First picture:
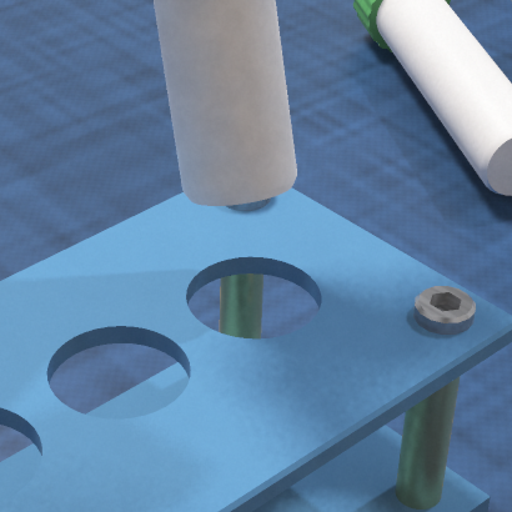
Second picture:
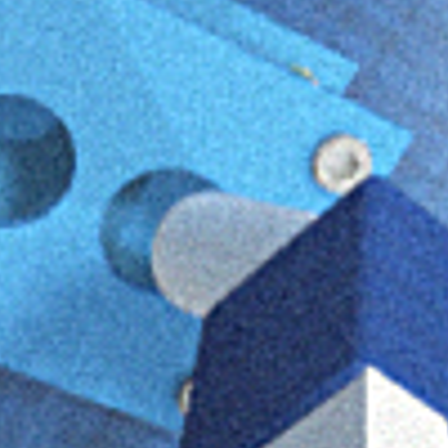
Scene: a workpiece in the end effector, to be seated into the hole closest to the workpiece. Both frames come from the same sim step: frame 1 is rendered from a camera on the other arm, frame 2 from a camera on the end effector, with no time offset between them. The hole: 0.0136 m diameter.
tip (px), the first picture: (241, 191)
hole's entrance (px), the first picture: (253, 296)
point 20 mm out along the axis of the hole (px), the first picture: (260, 123)
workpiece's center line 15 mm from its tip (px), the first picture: (219, 37)
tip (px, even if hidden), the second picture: (206, 252)
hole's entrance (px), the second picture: (167, 232)
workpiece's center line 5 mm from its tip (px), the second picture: (228, 259)
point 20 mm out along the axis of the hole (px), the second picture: (192, 326)
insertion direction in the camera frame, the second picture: [-0.28, -0.44, 0.86]
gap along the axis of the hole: 10.5 mm
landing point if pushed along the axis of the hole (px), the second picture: (192, 208)
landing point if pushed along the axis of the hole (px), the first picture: (238, 277)
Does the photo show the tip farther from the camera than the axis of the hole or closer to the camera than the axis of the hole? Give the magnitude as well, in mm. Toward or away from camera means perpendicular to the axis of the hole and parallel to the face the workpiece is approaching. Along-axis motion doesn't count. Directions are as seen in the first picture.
farther, 3.1 mm
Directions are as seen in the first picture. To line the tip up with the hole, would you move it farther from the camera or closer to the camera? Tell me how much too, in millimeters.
closer, 3.1 mm
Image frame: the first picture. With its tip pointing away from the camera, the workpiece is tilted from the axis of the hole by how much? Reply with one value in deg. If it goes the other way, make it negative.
-19.3
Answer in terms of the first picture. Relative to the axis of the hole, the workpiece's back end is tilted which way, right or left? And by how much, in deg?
left, 9.5 degrees
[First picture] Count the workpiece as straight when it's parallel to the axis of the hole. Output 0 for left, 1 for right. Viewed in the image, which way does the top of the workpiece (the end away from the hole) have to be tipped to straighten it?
1
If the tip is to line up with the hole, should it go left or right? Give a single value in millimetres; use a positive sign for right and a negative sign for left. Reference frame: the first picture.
+1.6
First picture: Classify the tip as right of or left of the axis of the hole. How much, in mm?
left, 1.6 mm
